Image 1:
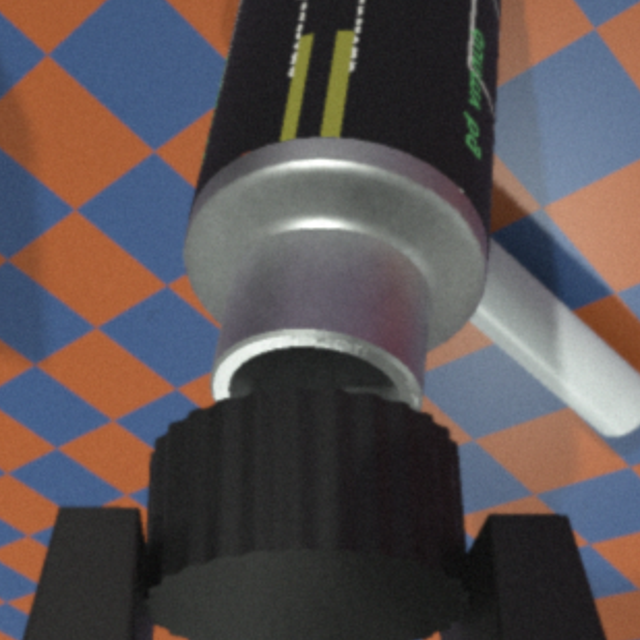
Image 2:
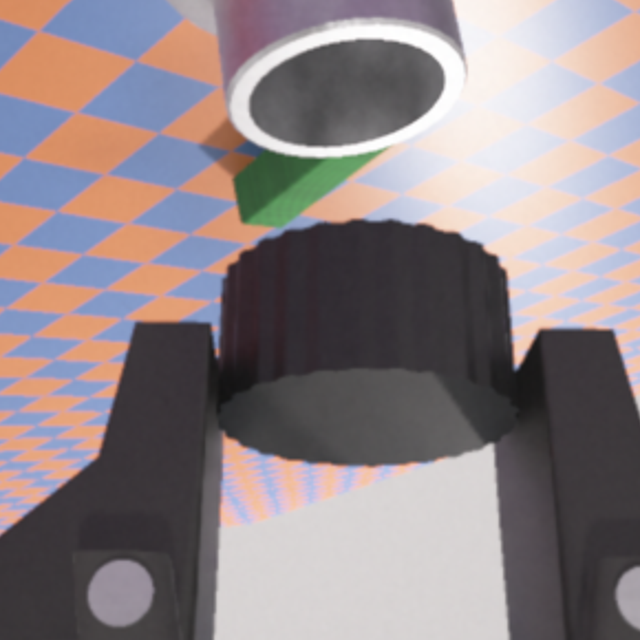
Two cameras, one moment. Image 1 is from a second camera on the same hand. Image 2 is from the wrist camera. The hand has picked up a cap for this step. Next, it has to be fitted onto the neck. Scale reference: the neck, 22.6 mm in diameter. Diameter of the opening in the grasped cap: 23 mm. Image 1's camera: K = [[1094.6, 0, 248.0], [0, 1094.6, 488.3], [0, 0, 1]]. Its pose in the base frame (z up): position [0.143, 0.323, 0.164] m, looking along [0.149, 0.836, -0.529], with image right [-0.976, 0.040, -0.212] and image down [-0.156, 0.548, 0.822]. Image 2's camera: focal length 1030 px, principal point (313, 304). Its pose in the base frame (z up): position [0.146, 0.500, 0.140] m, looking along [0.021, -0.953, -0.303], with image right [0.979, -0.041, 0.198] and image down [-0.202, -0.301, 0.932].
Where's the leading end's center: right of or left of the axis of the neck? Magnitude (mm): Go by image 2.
Left, 1.4 mm
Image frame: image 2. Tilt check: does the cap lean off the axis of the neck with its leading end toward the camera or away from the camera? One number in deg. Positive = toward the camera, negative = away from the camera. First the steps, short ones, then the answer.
If it were straight, the cap would be seen about 69° from end-on
It's seen about 64° from end-on
Its rear end leans 69 - 64 = 5° toward the camera, so its leading end points away from the camera
Final answer: -5
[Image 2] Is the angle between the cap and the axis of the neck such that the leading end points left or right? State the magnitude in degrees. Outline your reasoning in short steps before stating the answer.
Leading end at (364, 289)
10 mm back along its center line: (365, 386)
If it were straight, that would be at (380, 388)
The difference has a component of 13.7 px left
At about 10.72 px/mm, that's 13.7 / 10.72 = 1.3 mm
Its rear end leans asin(1.3 / 10) = 7° that way, so its leading end points right
Final answer: Right, 7°
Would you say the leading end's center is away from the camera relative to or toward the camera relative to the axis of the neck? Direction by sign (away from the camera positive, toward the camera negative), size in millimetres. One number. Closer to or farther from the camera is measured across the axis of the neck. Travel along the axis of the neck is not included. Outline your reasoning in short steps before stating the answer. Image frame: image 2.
Image 2: leading end at (364, 289), neck at (347, 97)
Image 1: leading end at (303, 465), neck at (314, 400)
Let g be the gap along the axis, d the offset away from image 2's camera, and s the offset to the right in image 2
s ≈ -1.4 mm
In image 2 it looks 18.3 mm out along the axis: 0.86 g + 0.52 d = 18.3
In image 1 it looks 5.9 mm out along the axis: 0.82 g - 0.57 d + 0.08 s = 5.9
Solving: g = 14.8 mm, d = 10.7 mm
Final answer: 10.7
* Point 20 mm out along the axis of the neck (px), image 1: (290, 569)
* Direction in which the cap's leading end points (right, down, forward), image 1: [0.01, -0.90, 0.43]
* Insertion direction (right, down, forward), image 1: [0.15, -0.85, 0.50]
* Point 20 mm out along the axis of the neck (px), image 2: (381, 298)
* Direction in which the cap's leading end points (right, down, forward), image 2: [0.01, -0.90, 0.43]
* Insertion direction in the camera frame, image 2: [-0.13, -0.93, 0.35]
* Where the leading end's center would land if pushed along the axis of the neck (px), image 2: (342, 155)
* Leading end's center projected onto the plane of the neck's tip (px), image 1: (322, 336)
